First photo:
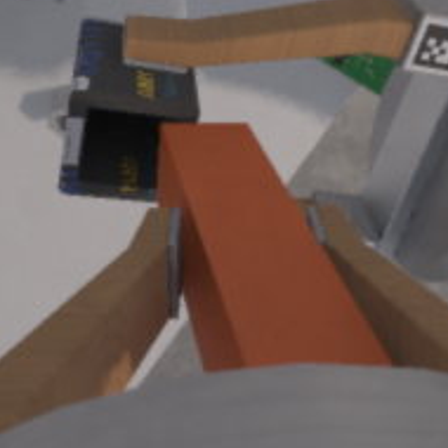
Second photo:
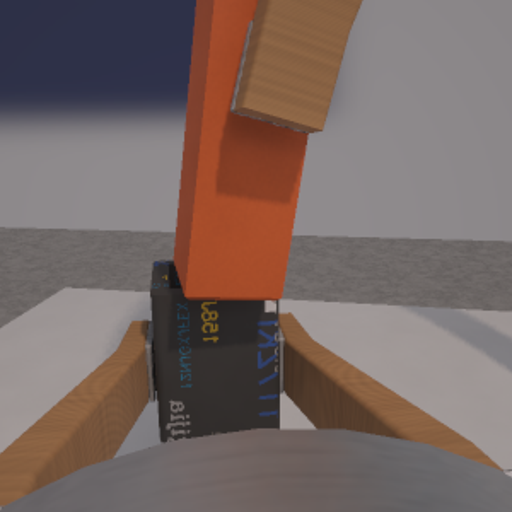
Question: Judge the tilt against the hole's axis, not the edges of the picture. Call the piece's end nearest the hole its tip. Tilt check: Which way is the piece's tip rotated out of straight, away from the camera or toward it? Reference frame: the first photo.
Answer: The tip is rotated 6.3° away from the camera.
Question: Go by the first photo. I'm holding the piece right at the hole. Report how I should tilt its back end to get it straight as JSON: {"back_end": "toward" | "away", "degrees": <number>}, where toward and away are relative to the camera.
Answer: {"back_end": "away", "degrees": 6.3}
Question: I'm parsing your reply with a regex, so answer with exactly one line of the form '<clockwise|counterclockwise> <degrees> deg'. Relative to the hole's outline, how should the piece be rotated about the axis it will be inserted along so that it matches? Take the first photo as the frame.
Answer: clockwise 5.8 deg
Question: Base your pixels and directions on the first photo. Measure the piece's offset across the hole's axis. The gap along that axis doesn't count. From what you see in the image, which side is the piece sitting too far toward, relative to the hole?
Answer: The right
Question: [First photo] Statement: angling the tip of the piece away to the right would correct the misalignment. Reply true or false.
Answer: true
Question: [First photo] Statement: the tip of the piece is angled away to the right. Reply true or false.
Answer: false
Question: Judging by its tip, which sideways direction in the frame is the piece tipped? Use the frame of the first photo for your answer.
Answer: Left
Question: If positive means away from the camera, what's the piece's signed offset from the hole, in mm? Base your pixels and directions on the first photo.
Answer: +2.1 mm
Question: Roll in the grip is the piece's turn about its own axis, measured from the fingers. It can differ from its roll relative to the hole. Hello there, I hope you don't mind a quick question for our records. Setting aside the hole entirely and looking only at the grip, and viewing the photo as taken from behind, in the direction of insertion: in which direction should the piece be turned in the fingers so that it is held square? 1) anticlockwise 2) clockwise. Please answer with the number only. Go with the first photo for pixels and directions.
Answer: 1
